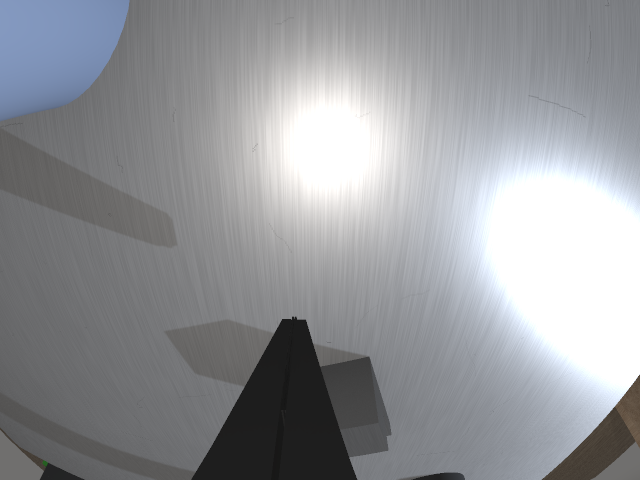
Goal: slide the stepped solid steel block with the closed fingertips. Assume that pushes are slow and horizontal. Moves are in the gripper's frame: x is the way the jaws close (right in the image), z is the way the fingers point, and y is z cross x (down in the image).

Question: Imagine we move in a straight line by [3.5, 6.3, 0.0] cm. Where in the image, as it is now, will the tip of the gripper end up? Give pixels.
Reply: [373, 421]

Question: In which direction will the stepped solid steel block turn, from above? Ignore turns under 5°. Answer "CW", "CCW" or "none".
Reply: CW

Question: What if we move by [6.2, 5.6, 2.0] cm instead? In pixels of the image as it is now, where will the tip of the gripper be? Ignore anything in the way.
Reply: [419, 378]

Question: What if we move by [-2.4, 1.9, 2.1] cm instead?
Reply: [249, 330]

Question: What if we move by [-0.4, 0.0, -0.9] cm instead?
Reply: [281, 350]
